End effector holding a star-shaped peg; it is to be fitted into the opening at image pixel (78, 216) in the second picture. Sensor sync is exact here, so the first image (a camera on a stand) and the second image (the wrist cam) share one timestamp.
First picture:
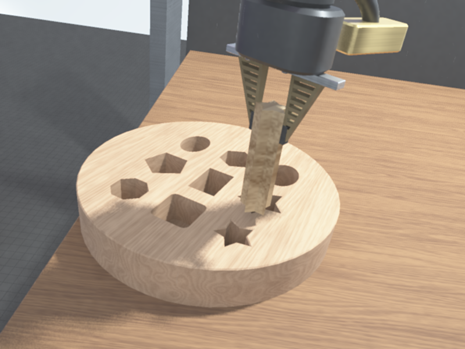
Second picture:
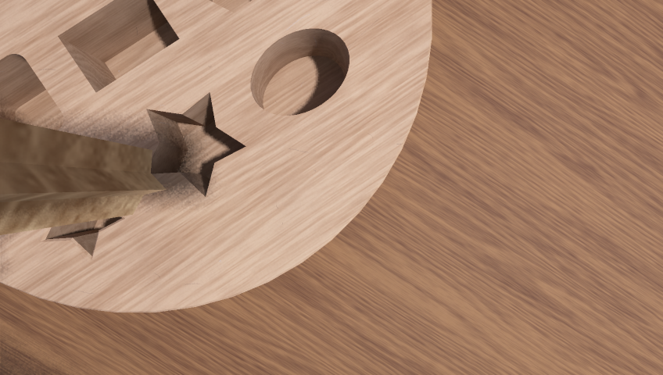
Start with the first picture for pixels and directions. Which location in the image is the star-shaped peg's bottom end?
[254, 206]
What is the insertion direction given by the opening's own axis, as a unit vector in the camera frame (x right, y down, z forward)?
[-0.13, 0.84, 0.52]
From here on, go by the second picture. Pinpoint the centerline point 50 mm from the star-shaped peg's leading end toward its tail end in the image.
[29, 175]
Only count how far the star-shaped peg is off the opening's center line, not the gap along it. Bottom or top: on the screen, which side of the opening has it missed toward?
top
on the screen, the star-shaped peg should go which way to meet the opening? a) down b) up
a
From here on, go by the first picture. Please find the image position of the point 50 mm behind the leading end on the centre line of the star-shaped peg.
[263, 161]
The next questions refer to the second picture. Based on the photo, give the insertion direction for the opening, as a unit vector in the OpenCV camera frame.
[-0.03, -0.01, 1.00]
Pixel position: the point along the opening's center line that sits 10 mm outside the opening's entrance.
[61, 218]
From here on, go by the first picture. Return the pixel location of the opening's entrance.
[234, 233]
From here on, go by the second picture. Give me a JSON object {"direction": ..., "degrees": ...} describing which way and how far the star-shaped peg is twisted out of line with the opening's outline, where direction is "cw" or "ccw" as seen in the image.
{"direction": "cw", "degrees": 15}
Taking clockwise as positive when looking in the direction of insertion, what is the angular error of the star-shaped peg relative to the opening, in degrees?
15°
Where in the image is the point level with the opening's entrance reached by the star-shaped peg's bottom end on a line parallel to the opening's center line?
[145, 179]
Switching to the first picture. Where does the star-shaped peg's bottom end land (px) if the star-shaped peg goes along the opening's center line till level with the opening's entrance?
[253, 214]
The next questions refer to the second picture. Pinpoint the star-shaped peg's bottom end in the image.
[131, 179]
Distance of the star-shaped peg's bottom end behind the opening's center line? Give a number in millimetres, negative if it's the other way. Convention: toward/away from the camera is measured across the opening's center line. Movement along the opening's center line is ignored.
-31.9
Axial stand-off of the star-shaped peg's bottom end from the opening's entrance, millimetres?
10.9 mm
